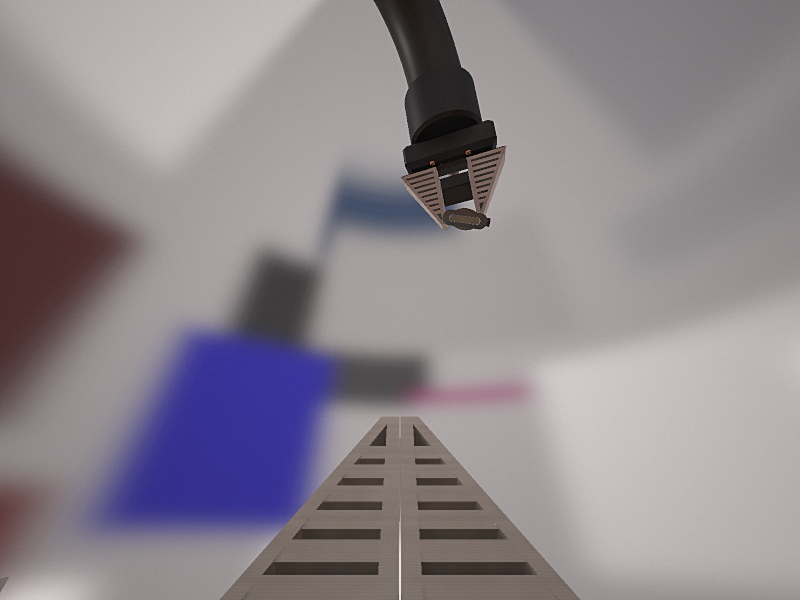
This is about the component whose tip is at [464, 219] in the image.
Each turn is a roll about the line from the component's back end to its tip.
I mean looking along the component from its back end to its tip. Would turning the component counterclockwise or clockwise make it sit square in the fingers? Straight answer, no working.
Clockwise

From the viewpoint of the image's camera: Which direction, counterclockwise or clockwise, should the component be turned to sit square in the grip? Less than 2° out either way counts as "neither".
Counterclockwise

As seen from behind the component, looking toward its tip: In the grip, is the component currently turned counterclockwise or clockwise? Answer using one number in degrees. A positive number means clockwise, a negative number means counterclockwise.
-21

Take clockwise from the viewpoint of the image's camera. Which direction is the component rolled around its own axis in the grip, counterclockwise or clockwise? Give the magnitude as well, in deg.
21° clockwise
